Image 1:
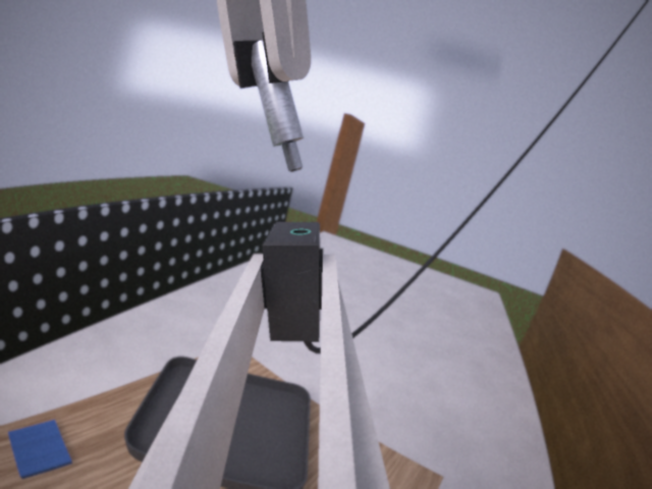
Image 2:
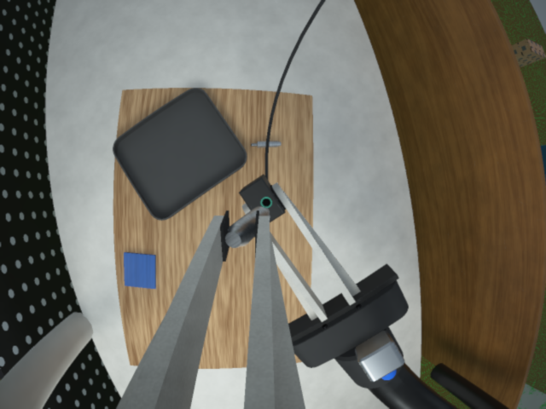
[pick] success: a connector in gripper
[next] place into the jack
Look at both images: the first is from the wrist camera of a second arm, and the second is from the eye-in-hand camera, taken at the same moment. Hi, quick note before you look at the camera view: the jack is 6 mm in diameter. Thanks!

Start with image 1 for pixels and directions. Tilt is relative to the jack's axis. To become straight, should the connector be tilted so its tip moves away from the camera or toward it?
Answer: It should be tilted so its tip moves away from the camera.
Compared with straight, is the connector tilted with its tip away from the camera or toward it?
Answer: It's tilted with its tip toward the camera.
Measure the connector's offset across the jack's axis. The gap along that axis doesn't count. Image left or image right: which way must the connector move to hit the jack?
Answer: Image right
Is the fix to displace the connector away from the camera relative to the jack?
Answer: Yes
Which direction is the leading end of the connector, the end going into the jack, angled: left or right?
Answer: right
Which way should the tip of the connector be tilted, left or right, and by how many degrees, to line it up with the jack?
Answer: Left, 14 degrees
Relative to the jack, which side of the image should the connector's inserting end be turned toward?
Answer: Left
